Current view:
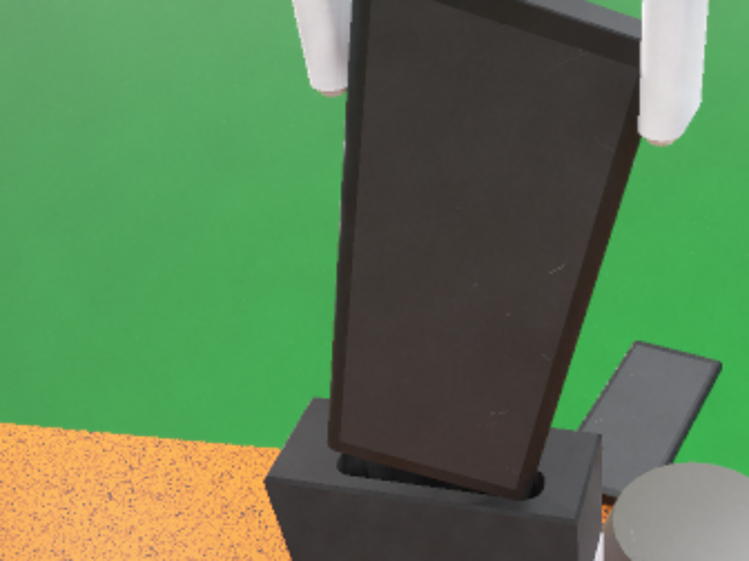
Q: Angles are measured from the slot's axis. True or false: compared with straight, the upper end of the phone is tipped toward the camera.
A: True

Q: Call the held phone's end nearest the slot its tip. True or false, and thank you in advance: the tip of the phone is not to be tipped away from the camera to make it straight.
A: True

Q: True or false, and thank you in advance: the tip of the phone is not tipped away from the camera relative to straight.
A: False

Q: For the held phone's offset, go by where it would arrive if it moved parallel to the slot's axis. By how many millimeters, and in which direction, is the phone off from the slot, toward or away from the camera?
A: 5.0 mm toward the camera

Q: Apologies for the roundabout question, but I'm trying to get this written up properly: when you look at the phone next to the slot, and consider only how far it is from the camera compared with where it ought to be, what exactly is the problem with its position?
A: It's too close to the camera

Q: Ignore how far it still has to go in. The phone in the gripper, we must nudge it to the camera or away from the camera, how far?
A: Away from the camera, 5.0 mm.

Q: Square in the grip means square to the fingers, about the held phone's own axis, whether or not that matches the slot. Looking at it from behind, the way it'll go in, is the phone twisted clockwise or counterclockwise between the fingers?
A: counterclockwise

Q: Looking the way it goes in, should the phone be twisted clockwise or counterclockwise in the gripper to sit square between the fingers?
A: It should be twisted clockwise in the gripper.

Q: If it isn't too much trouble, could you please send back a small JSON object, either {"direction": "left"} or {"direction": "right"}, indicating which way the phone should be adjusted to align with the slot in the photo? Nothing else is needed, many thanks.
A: {"direction": "right"}

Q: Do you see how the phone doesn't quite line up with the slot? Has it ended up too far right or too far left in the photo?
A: It's ended up too far left.

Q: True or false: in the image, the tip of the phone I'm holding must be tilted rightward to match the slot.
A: True

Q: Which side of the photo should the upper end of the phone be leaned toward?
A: The left.

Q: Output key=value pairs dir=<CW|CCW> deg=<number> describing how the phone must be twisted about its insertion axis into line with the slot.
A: dir=CW deg=3

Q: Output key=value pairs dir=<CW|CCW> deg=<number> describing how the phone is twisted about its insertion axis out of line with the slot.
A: dir=CCW deg=3
